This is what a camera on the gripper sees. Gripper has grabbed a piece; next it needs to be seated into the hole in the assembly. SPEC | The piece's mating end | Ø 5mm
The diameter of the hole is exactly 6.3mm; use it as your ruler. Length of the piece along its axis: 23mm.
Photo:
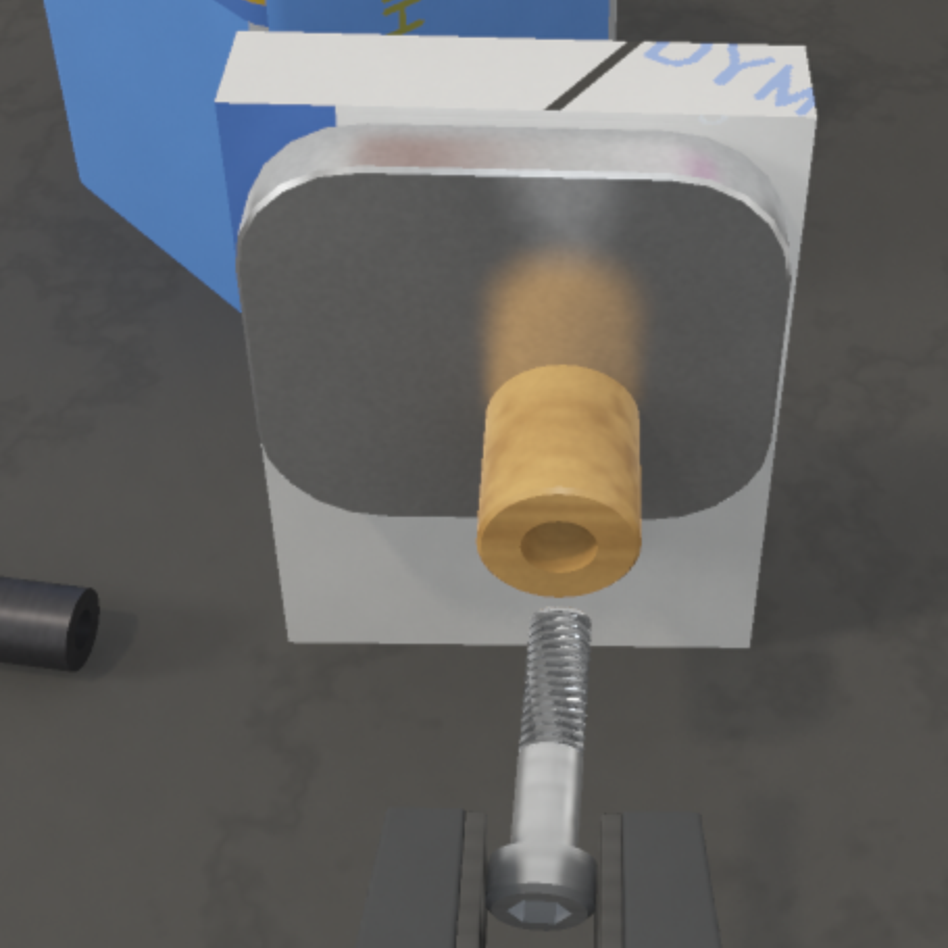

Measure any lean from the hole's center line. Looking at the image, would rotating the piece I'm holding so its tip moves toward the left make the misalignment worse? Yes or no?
No

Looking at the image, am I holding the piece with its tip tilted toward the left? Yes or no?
No

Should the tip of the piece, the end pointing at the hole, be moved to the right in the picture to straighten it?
No

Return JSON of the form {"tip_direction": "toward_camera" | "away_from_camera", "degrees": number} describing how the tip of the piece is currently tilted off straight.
{"tip_direction": "toward_camera", "degrees": 9}

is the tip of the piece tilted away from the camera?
no
